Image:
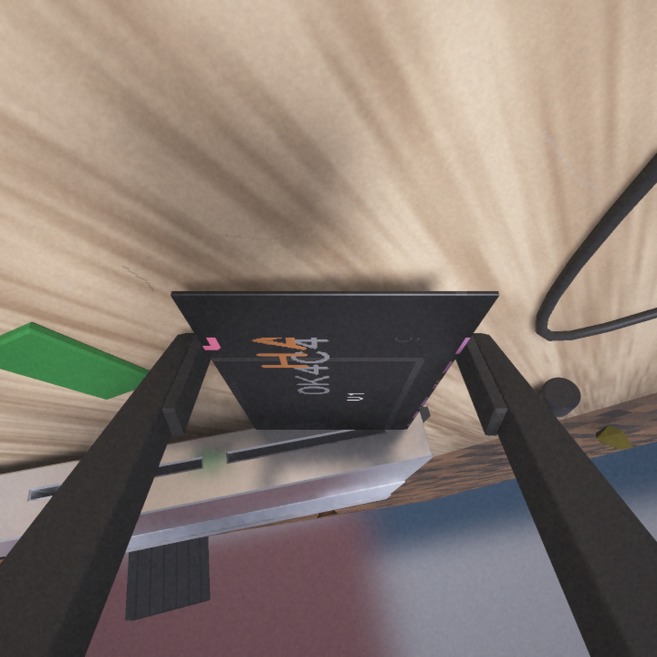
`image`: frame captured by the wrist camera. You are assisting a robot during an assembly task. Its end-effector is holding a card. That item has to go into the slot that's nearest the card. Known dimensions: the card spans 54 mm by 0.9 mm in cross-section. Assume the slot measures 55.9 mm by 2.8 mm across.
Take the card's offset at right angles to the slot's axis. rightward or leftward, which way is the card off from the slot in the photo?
rightward

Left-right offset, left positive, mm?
-8 mm

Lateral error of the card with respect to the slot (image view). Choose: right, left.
Right

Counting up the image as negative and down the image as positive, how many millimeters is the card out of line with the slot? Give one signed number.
-5 mm

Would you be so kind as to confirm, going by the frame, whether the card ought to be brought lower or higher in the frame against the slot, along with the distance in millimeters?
Lower, 5 mm

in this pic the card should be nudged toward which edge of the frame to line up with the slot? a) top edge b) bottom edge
b

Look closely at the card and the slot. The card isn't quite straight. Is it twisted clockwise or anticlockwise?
clockwise

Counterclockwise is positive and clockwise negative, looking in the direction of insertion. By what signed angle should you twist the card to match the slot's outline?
+10.6°

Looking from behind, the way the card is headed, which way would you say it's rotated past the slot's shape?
Clockwise.
